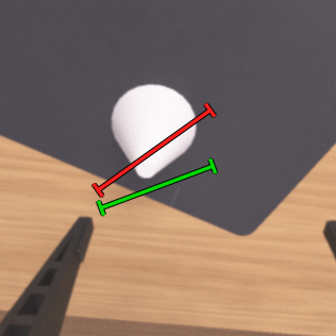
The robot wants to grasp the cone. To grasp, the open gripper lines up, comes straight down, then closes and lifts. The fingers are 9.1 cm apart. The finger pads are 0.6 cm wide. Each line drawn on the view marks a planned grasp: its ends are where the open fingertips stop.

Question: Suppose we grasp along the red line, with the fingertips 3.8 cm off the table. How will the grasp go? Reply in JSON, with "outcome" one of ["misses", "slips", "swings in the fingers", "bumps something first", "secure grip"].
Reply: {"outcome": "secure grip"}
